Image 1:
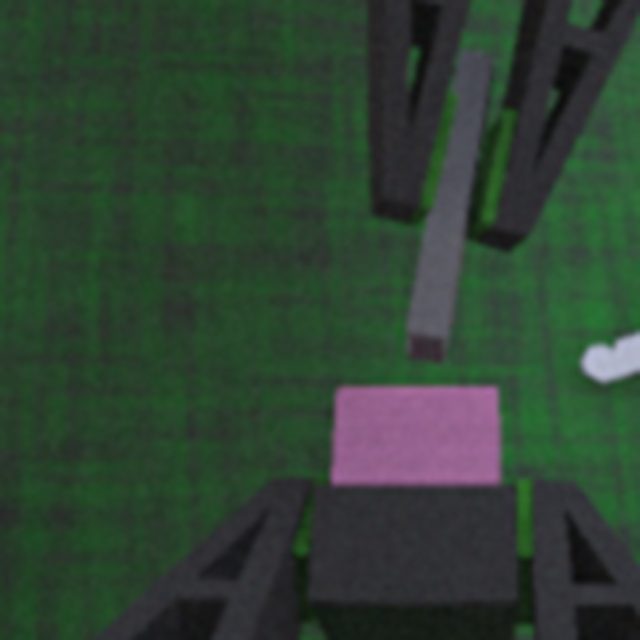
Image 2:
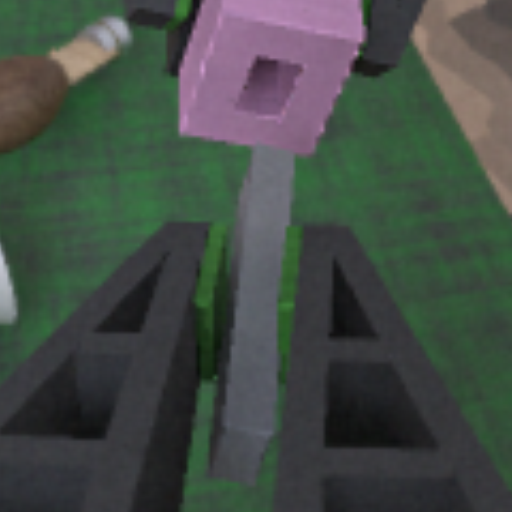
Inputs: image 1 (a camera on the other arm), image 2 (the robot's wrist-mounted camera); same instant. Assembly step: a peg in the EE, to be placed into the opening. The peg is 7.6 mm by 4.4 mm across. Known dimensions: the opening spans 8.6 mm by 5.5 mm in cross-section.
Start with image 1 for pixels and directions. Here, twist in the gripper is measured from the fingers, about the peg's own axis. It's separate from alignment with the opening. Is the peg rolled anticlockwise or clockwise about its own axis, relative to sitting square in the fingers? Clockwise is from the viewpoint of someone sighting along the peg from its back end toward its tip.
clockwise
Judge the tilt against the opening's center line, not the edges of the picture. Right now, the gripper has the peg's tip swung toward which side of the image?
Left
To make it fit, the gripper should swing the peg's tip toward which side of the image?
Right
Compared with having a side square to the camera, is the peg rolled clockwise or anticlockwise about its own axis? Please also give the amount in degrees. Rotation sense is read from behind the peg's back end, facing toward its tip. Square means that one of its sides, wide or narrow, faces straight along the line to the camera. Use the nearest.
Hard to tell from this view: probably between 18° clockwise and 11° anticlockwise. A closer look or another angle would help.
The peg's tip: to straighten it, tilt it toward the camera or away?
Toward, by 8°.
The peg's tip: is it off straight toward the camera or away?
Away, by 8°.
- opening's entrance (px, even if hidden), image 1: (422, 429)
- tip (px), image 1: (425, 350)
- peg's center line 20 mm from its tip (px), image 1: (452, 200)
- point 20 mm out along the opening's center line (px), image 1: (425, 276)
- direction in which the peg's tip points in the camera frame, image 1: [-0.12, 0.91, -0.39]
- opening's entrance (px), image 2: (269, 89)
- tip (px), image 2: (267, 172)
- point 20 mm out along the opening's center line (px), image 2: (276, 221)
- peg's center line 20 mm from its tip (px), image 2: (254, 297)
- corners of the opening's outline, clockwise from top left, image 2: (256, 57), (303, 66), (281, 119), (236, 111)
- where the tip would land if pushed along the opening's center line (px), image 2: (263, 101)
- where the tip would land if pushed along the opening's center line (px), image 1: (423, 437)
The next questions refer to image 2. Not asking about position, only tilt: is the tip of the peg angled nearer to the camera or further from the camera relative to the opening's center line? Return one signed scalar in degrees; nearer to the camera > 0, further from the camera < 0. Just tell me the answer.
-9
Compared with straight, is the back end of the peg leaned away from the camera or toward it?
Toward the camera
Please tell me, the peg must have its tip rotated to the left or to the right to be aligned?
To the left.
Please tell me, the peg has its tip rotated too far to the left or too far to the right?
Too far to the right.
